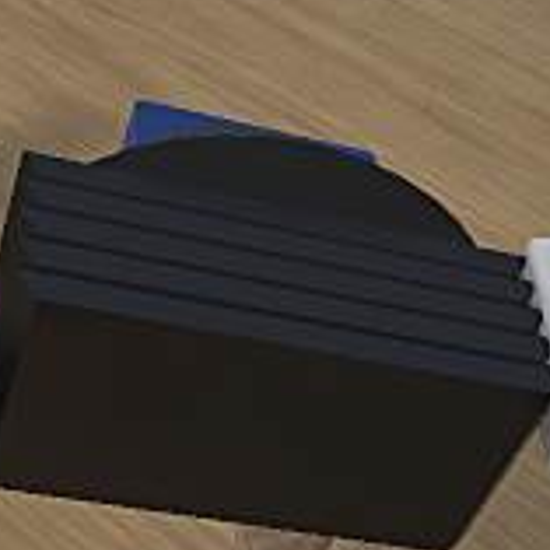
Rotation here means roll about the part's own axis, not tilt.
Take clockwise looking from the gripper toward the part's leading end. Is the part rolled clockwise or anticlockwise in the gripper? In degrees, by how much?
17.5 deg clockwise
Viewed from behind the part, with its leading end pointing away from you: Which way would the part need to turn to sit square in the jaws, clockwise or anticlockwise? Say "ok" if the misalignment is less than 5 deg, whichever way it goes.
Anticlockwise
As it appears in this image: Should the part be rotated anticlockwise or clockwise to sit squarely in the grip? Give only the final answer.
Anticlockwise
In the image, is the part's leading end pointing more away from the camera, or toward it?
Away
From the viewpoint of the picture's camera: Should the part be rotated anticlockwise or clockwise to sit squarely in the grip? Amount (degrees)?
17.5 deg anticlockwise
